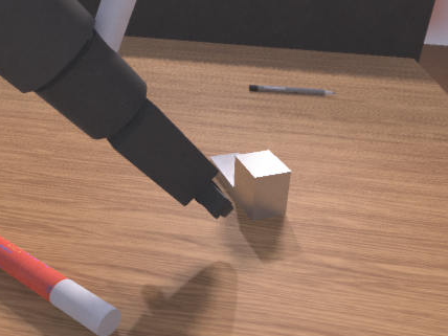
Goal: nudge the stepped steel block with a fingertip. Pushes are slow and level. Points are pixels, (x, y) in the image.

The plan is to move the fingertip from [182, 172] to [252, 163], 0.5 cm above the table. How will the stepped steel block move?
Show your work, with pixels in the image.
In the image, it goes mostly right.
The center of mass is at [253, 181]. Projected to the push's height, it's at [252, 191].
The push's line passes above the center of mass.
Pushing right, above the center of mass, turns it clockwise.
Answer: It slides, and turns clockwise by about 35° (seen from above).
